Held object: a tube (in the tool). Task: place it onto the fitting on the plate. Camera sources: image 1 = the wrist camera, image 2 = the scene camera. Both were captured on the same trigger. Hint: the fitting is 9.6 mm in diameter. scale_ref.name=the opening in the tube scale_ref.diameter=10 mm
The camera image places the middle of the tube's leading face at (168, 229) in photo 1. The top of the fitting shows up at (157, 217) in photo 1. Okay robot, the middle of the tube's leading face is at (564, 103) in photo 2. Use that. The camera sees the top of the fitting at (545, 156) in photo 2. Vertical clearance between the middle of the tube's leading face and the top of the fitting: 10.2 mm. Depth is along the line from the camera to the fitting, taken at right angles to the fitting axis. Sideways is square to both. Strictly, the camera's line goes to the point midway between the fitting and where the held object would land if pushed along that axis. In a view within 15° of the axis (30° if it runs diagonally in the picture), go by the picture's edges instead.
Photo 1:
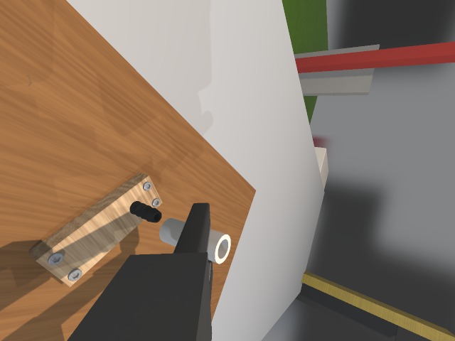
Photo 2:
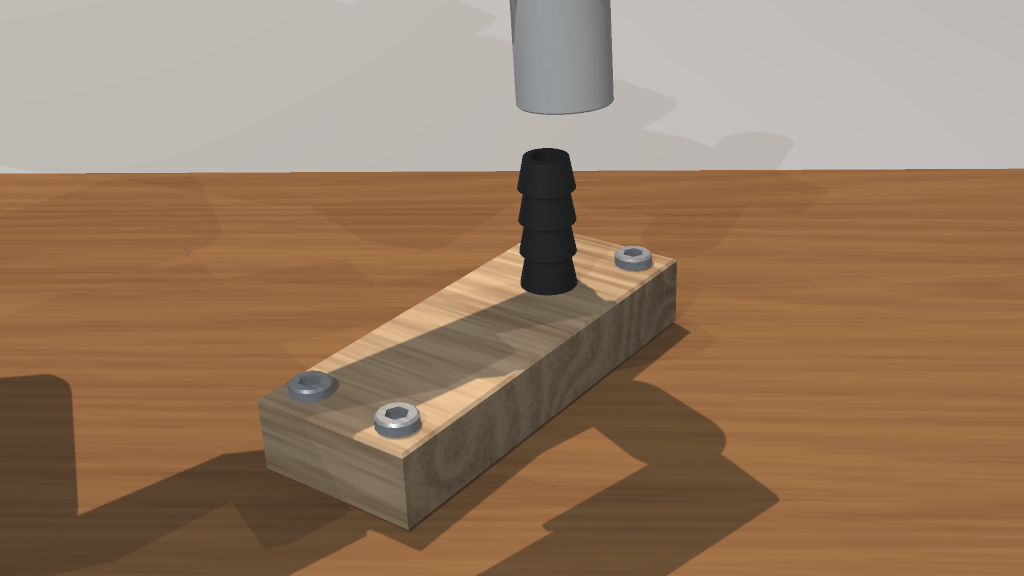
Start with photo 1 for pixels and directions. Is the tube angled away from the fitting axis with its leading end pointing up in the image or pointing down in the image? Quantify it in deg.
down, 4°

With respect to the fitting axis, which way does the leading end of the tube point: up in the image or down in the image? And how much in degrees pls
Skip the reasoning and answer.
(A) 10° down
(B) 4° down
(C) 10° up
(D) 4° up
B

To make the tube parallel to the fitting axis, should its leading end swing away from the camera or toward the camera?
toward

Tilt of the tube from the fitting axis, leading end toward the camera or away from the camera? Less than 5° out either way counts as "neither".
neither

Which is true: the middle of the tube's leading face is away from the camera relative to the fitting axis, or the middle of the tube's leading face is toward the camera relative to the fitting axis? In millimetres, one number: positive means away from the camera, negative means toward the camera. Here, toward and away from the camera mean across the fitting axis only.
3.9

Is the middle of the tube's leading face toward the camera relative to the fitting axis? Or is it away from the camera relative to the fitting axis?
away
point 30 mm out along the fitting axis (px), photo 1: (192, 232)
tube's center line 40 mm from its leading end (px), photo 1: (222, 248)
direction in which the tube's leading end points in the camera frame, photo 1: [-0.85, -0.10, 0.52]
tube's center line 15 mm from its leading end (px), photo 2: (560, 4)
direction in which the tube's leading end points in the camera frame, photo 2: [0.06, 0.93, 0.36]
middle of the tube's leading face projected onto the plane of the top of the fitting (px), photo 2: (565, 165)
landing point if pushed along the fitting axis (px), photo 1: (157, 224)
